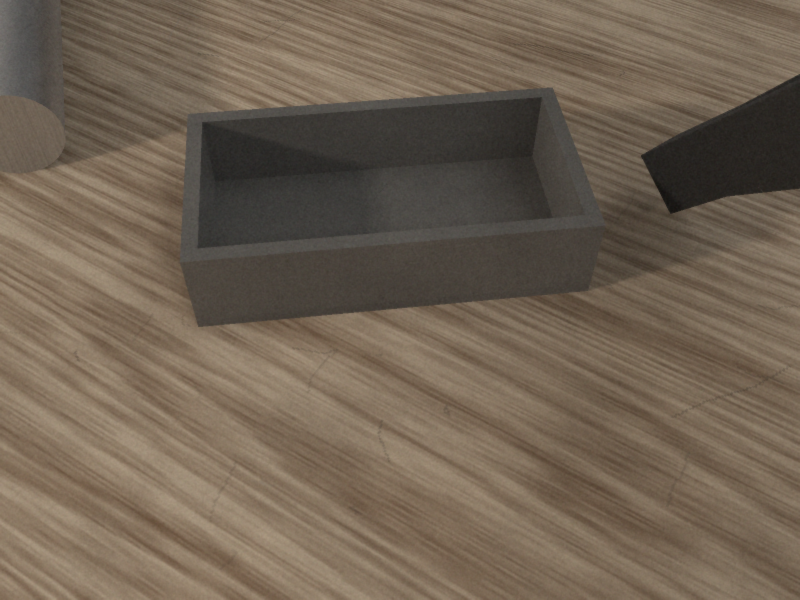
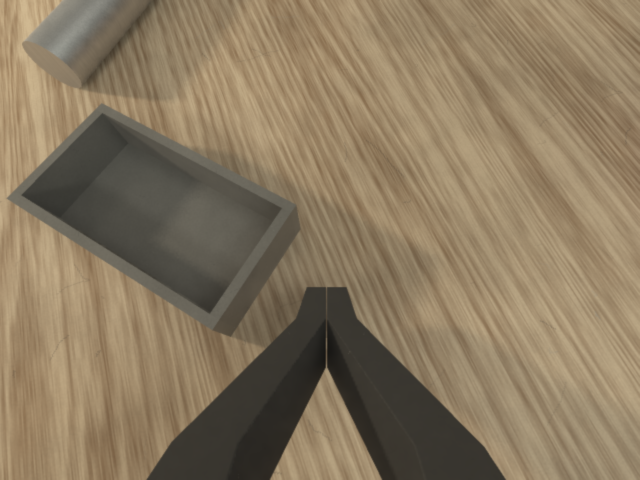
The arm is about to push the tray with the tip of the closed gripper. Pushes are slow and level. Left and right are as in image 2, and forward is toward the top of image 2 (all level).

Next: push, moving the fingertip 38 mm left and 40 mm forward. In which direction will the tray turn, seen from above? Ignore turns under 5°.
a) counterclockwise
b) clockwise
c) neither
a

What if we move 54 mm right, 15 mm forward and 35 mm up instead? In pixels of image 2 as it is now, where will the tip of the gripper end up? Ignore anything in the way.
(507, 238)
